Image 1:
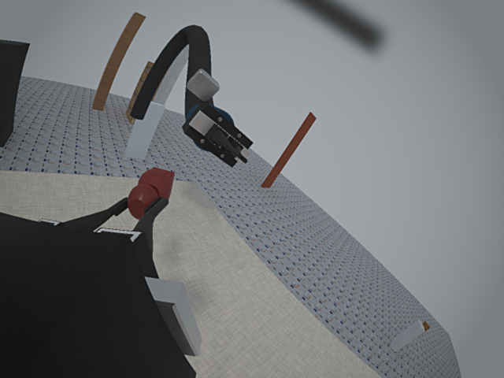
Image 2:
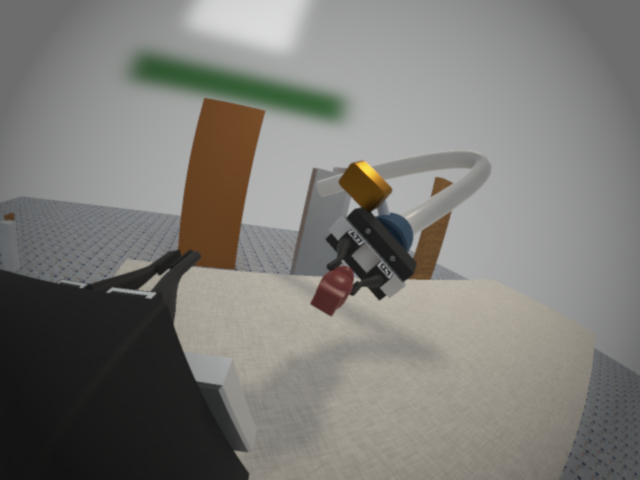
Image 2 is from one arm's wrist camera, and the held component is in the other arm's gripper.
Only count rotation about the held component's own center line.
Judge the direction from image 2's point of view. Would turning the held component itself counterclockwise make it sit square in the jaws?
No
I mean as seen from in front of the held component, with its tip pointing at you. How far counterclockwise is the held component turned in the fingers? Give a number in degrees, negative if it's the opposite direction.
19
